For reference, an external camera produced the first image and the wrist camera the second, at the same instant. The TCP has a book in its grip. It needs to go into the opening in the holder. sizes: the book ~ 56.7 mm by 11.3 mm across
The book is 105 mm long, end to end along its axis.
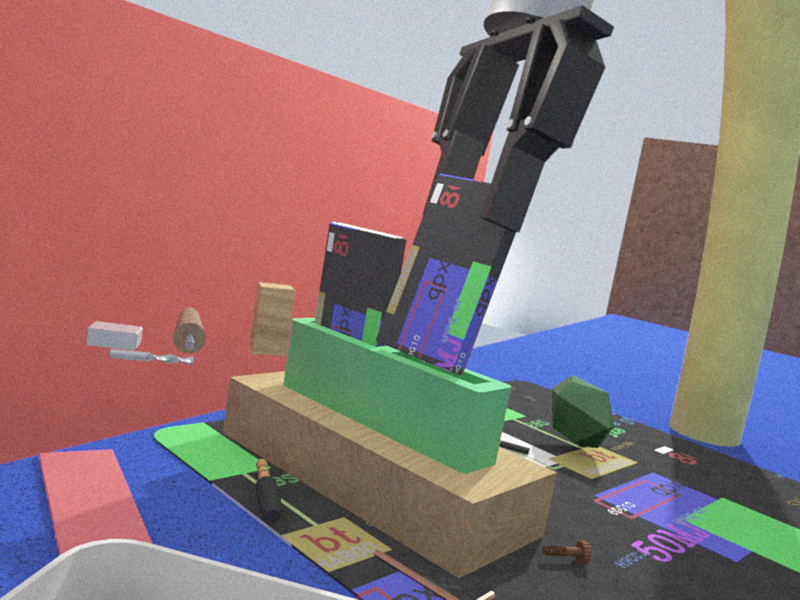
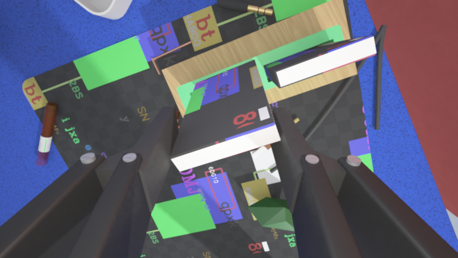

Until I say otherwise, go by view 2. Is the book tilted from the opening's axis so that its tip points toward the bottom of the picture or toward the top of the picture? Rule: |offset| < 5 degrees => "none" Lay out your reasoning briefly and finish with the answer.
Tip at (226, 76)
50 mm back along its center line: (225, 101)
If it were straight, that would be at (219, 82)
The difference has a component of 19.0 px toward the bottom of the picture
At about 1.44 px/mm, that's 19.0 / 1.44 = 13.2 mm
Its tail end leans asin(13.2 / 50) = 15° that way, so its tip points toward the top of the picture
Answer: Up
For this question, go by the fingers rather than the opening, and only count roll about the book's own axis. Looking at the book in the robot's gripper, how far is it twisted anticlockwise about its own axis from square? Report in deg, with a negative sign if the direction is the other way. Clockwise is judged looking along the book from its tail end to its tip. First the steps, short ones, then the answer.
Across its tip, its midline runs from (199, 87) to (256, 65)
Square in the fingers, that would run from (196, 76) to (257, 77)
So it's rolled about 23° anticlockwise
Answer: 23
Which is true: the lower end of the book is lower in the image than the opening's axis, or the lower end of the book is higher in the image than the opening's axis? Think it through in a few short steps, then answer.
Tip at (226, 76), opening at (222, 90)
Gap along the axis ≈ 3.2 mm
Pushed straight in, it lands at (227, 76)
Its miss has a component of 13.5 px toward the top of the picture
Scale that way ≈ 1.09 px/mm
Offset = 13.5 / 1.09 = 12.4 mm
Answer: Higher
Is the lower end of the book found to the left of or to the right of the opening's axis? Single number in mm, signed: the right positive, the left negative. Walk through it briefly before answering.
Tip at (226, 76), opening at (222, 90)
Gap along the axis ≈ 3.2 mm
Pushed straight in, it lands at (227, 76)
Its miss has a component of 5.1 px to the right
Scale that way ≈ 1.07 px/mm
Offset = 5.1 / 1.07 = 4.8 mm
Answer: 4.8
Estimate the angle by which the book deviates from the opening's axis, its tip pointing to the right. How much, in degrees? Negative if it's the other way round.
-4
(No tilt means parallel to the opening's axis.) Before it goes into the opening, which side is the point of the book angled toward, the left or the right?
It's angled toward the left.
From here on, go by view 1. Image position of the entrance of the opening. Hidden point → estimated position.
(439, 366)
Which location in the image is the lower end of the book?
(417, 357)
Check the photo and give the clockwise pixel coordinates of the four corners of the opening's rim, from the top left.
(390, 352), (408, 350), (491, 381), (474, 384)
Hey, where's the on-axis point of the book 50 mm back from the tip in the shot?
(448, 274)
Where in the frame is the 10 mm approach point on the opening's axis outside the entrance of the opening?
(442, 349)
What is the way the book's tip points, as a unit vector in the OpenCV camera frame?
[-0.36, 0.93, -0.04]
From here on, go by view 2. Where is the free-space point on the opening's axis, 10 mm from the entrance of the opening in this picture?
(220, 91)
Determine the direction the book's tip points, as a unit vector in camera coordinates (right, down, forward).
[0.01, -0.55, 0.83]
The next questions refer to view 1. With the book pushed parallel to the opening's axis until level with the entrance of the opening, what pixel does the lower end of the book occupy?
(416, 363)
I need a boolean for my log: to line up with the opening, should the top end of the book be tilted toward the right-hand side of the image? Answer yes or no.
no
